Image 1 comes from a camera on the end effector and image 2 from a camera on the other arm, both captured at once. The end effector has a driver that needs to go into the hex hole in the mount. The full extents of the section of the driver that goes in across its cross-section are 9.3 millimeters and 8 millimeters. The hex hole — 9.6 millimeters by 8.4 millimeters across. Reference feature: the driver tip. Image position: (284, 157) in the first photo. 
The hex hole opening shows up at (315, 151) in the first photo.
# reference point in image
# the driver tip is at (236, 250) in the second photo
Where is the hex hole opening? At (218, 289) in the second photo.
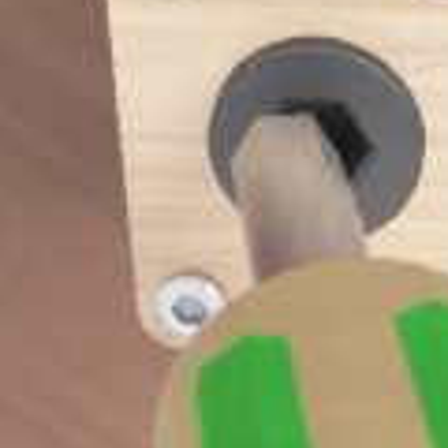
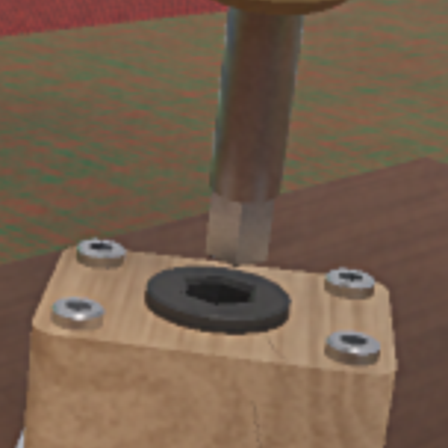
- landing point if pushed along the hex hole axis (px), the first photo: (291, 131)
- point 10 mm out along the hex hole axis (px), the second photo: (227, 217)
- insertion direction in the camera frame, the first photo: [0.06, -0.60, 0.80]
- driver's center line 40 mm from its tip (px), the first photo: (350, 421)
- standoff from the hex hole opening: 0.005 m
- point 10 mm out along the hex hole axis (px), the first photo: (302, 203)
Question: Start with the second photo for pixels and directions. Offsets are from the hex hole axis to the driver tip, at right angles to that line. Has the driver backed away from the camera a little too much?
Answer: Yes
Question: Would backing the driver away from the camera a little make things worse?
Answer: Yes
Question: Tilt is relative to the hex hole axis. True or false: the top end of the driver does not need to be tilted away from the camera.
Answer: False
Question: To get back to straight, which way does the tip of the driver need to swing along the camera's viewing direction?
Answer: Toward the camera
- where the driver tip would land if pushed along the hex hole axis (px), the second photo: (232, 286)
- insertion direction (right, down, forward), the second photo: [-0.07, 0.93, 0.36]
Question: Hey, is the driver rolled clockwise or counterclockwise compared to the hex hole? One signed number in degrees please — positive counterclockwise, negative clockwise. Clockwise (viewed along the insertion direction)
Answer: 0
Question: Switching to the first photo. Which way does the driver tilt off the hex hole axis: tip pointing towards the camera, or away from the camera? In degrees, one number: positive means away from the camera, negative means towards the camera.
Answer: 4
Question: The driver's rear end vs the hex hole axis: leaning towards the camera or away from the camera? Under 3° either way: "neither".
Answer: towards
